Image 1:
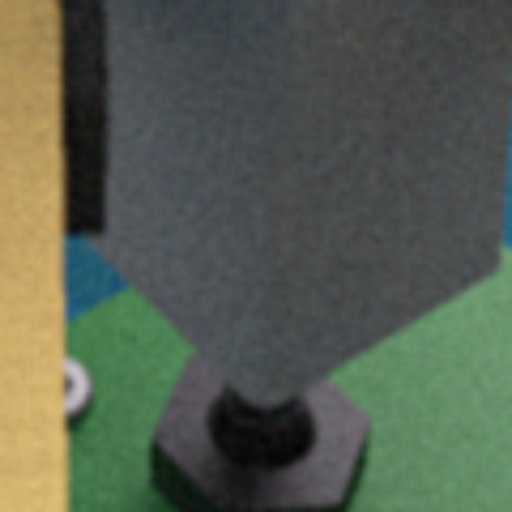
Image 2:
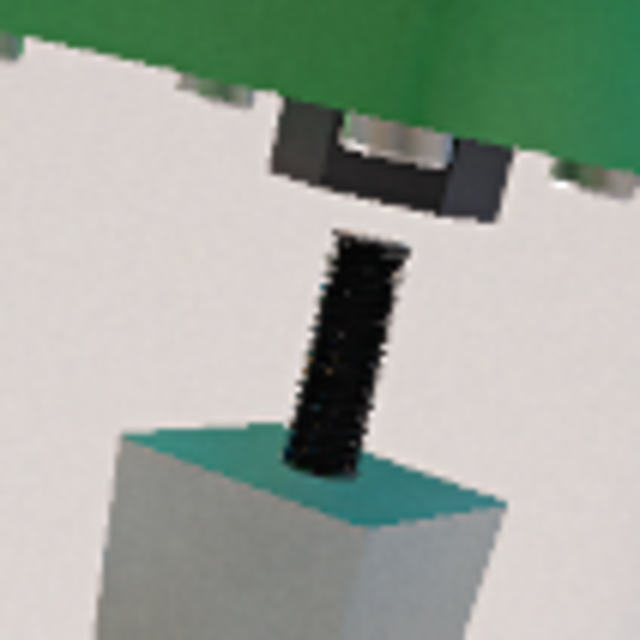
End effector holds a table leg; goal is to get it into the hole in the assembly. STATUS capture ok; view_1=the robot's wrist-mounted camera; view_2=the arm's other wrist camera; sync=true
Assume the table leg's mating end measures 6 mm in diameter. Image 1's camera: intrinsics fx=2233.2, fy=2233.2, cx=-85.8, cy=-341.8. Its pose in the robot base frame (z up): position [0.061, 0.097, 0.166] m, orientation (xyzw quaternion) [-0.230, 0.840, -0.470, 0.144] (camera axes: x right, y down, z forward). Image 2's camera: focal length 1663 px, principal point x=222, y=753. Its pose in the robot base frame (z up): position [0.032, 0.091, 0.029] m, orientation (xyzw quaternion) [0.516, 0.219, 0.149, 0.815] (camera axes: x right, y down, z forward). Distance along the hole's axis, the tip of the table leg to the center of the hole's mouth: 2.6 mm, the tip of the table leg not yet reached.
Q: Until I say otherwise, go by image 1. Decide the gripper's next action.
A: It's lined up and straight, so slide it straight in.
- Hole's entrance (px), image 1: x=261, y=426
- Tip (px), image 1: x=263, y=401
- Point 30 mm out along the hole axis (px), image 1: x=286, y=113
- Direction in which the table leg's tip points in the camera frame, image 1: [0.03, 0.86, 0.52]
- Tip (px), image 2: x=372, y=237
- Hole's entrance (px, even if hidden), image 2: x=381, y=198
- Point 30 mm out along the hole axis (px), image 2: x=285, y=610
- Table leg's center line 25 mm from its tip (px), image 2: x=292, y=580
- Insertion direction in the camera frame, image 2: [0.20, -0.91, -0.37]
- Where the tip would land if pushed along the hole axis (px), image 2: x=381, y=198
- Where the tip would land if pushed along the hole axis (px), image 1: x=261, y=426
